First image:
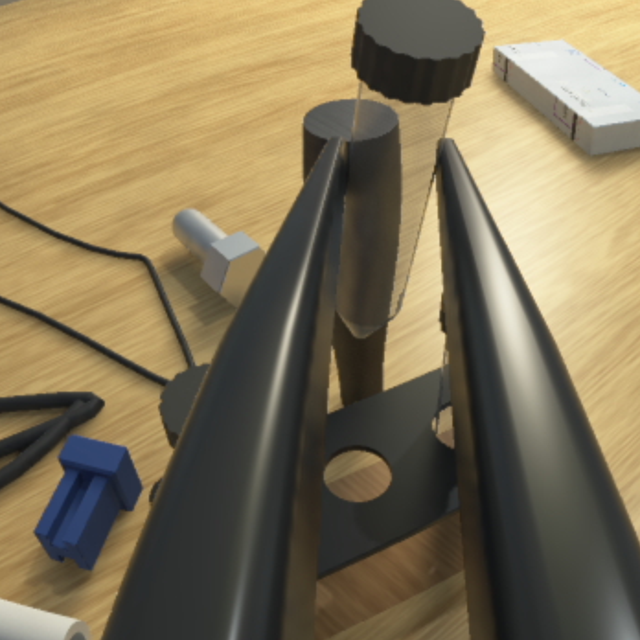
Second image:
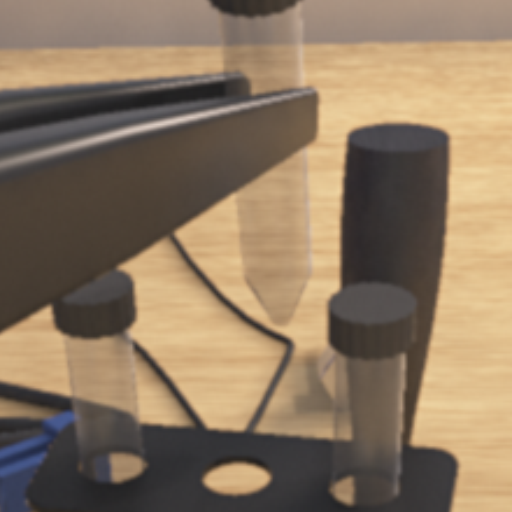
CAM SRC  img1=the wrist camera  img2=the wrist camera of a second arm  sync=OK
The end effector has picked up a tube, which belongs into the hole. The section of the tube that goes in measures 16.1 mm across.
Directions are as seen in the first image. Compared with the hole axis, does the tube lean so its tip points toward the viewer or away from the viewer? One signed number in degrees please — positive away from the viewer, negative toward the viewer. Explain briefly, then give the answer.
If it were straight, the tube would be seen about 43° from end-on
It's seen about 33° from end-on
Its tail end leans 43 - 33 = 10° toward the viewer, so its tip points away from the viewer
Answer: 10
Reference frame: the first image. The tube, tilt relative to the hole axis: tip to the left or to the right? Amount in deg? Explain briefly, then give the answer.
Tip at (360, 331)
50 mm back along its center line: (387, 186)
If it were straight, that would be at (363, 154)
The difference has a component of 24.1 px to the right
At about 5.23 px/mm, that's 24.1 / 5.23 = 4.6 mm
Its tail end leans asin(4.6 / 50) = 5° that way, so its tip points to the left
Answer: 5° left
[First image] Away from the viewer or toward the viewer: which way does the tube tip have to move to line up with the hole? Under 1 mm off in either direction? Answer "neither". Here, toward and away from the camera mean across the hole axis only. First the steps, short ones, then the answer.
The first image: tip at (360, 331), hole at (357, 472)
The second image: tip at (281, 321), hole at (236, 474)
Let g be the gap along the axis, d the offset away from the first image's camera, and s the offset to the right in the first image
s ≈ 0.8 mm
In the first image it looks 33.5 mm out along the axis: 0.54 g + 0.84 d = 33.5
In the second image it looks 35.8 mm out along the axis: 0.84 g + 0.41 d - 0.36 s = 35.8
Solving: g = 34.2 mm, d = 17.9 mm
Answer: Toward
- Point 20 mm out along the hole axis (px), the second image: (233, 404)
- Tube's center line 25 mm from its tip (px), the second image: (274, 232)
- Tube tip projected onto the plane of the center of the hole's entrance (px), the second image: (283, 445)
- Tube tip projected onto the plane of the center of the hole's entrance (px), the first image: (360, 418)
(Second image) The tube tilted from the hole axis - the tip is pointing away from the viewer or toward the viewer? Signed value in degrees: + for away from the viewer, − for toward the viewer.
11
